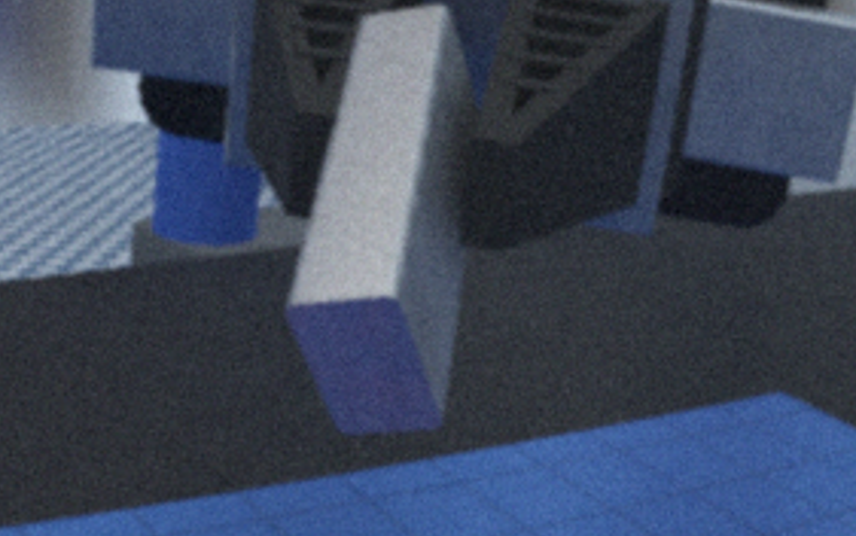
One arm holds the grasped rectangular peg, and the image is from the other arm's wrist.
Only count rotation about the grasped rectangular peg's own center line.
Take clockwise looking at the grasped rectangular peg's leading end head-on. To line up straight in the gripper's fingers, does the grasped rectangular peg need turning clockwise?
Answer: yes
